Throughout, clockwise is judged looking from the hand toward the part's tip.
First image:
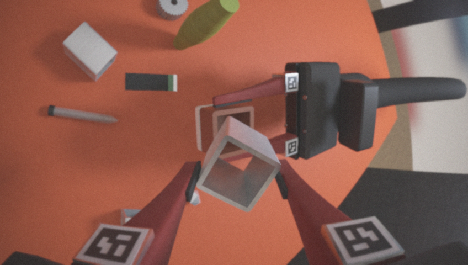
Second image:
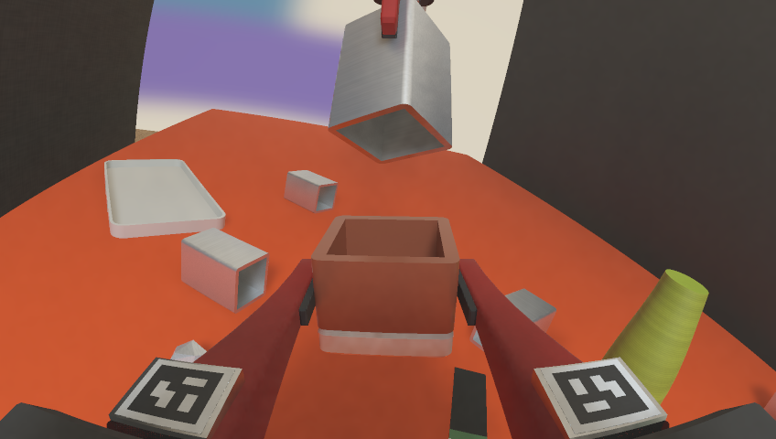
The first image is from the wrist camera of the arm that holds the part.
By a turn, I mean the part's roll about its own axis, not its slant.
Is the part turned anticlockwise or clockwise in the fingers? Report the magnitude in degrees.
clockwise, 31°
